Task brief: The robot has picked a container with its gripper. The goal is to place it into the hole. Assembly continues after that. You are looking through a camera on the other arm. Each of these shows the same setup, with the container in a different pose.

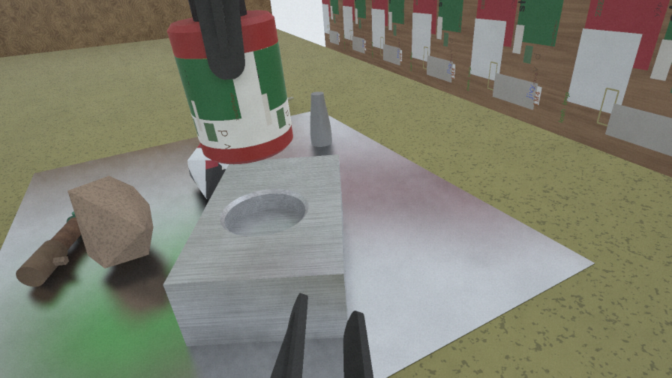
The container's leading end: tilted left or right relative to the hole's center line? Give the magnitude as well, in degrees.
1.5 degrees right

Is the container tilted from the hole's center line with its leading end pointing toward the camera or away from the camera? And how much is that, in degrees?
1.4 degrees away

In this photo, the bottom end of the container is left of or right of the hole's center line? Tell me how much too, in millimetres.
1.5 mm left

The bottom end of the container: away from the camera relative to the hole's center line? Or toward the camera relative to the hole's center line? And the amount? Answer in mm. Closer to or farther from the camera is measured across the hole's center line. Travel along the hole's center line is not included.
14.1 mm toward

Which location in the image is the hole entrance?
[264, 210]

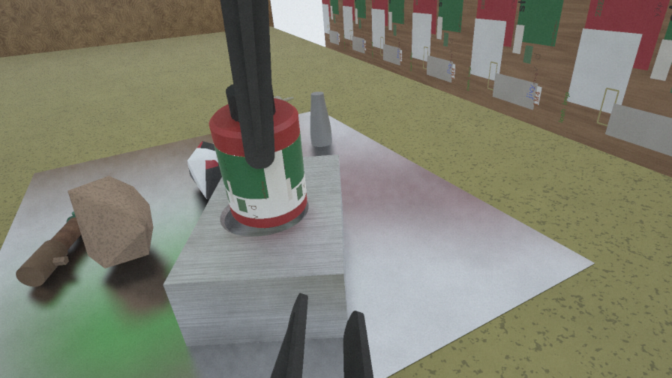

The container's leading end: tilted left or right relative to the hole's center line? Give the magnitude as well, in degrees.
0.0 degrees

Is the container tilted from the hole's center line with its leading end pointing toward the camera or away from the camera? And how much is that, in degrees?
7.4 degrees away

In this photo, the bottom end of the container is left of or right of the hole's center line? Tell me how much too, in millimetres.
3.1 mm right

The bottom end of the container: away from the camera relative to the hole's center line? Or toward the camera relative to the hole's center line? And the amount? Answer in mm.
0.0 mm

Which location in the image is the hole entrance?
[264, 210]

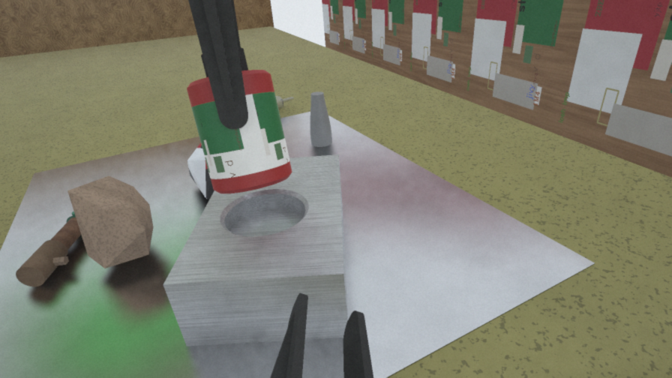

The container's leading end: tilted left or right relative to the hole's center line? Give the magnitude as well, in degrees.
2.6 degrees right

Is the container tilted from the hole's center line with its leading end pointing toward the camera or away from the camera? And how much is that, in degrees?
17.4 degrees toward

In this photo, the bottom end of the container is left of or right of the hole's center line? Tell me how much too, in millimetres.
2.7 mm left

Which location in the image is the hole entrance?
[264, 210]

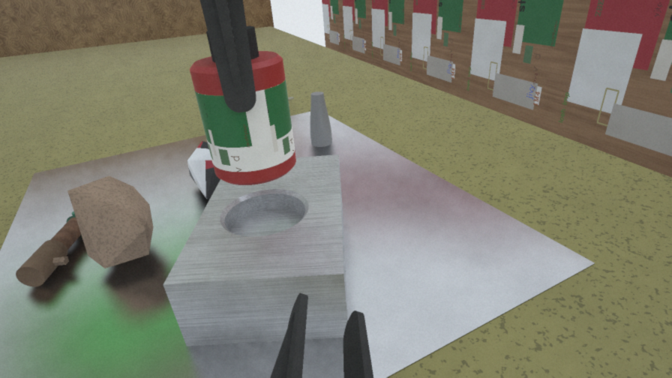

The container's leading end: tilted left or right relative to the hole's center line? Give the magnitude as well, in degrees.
0.0 degrees

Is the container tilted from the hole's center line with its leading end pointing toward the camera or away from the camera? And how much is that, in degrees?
0.0 degrees

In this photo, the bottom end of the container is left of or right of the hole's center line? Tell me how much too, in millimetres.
0.0 mm

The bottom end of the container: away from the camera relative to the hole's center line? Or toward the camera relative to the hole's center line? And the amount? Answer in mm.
0.0 mm

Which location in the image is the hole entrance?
[264, 210]

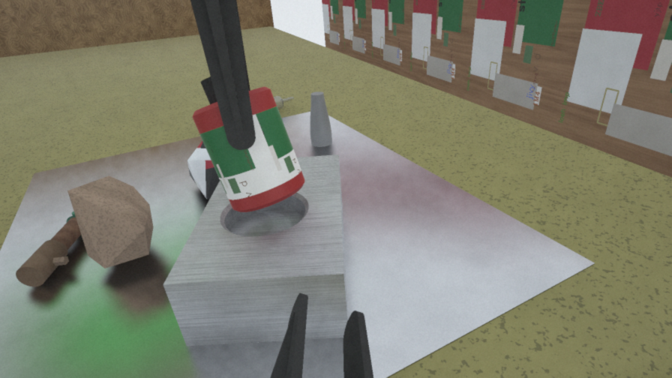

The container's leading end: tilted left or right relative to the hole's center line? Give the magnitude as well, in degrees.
11.7 degrees right

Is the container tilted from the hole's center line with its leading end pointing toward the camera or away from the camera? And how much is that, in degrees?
16.0 degrees toward

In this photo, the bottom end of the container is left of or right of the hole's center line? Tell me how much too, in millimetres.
4.3 mm right

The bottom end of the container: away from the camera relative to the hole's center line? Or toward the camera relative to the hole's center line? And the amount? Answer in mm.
0.0 mm

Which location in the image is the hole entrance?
[264, 210]

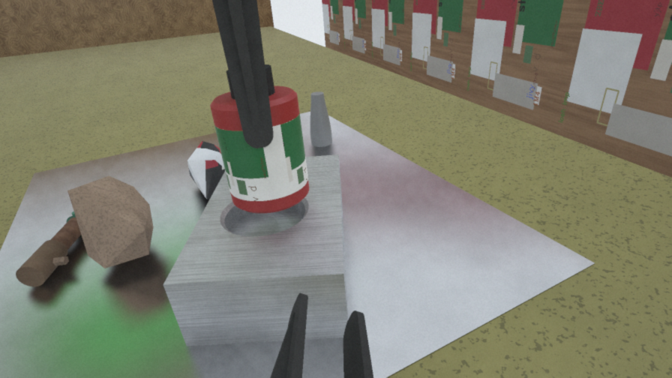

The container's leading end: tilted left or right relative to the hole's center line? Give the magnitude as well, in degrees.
0.3 degrees right

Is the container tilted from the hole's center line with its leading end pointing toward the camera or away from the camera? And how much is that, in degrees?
2.2 degrees toward

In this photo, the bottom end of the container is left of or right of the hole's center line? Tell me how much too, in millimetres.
5.0 mm right

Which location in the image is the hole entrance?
[264, 210]
